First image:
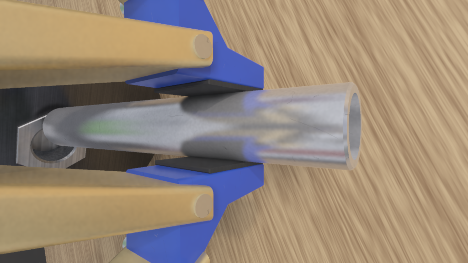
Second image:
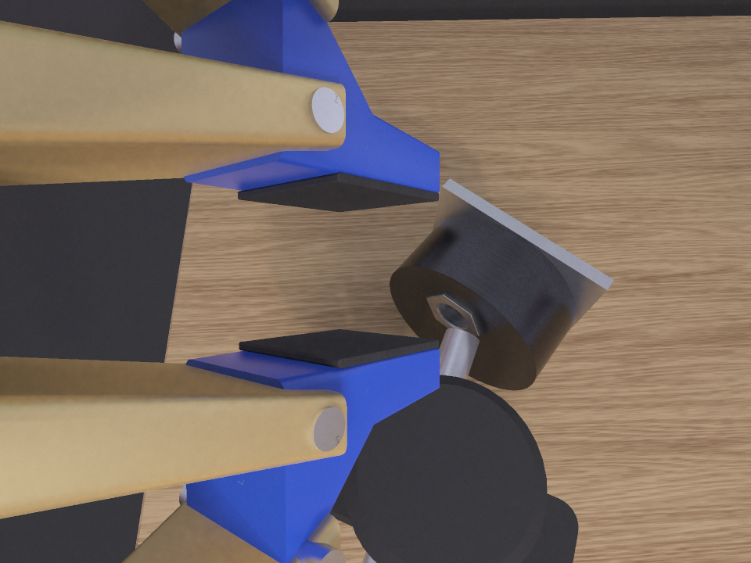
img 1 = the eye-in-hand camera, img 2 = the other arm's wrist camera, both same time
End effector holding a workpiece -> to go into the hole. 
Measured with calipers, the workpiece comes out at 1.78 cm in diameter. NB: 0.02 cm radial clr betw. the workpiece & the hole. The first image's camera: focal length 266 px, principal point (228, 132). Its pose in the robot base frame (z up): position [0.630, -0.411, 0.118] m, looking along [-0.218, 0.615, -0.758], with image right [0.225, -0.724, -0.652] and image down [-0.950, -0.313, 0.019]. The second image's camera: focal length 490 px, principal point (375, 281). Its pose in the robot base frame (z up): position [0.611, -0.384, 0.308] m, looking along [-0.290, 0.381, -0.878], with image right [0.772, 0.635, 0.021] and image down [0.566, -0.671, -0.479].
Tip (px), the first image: (64, 126)
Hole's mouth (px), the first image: (55, 144)
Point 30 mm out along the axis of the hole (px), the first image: (78, 168)
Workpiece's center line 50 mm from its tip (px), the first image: (129, 126)
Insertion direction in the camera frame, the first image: [-0.72, -0.31, 0.61]
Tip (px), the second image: (462, 336)
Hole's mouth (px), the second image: (451, 316)
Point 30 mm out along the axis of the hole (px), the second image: (417, 359)
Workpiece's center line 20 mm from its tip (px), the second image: (450, 371)
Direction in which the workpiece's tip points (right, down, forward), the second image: [0.37, -0.86, 0.36]
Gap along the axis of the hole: 5 mm
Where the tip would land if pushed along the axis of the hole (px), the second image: (467, 329)
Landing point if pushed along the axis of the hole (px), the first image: (61, 123)

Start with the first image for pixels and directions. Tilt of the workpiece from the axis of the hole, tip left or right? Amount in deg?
Left, 11 deg

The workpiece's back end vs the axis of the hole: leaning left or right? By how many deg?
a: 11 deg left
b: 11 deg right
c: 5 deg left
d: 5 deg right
b

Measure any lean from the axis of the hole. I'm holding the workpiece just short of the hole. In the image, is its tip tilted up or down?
Down

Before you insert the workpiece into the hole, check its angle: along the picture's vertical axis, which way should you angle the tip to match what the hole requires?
Up

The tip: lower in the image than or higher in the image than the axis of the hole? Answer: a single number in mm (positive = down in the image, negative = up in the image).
-9

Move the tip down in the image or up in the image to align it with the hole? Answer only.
Down

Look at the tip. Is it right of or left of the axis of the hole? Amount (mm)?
Right, 5 mm

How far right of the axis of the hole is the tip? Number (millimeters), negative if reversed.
5
